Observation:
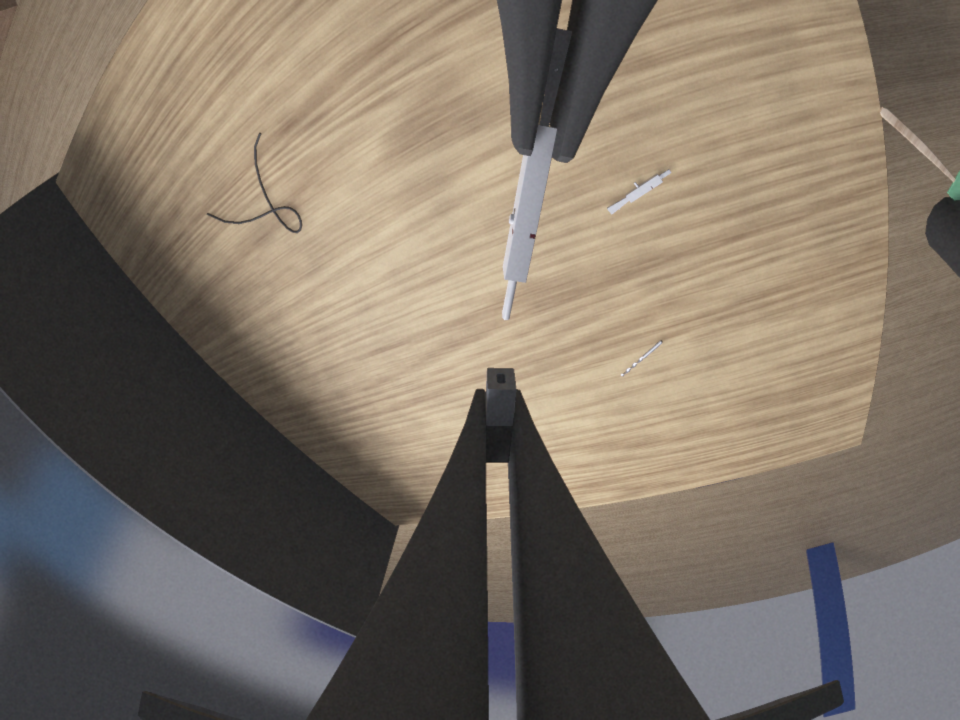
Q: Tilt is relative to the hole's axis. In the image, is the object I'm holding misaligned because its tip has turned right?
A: No
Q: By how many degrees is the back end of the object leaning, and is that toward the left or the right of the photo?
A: 7°, toward the right.
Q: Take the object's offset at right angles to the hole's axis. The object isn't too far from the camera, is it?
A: Yes, it is.
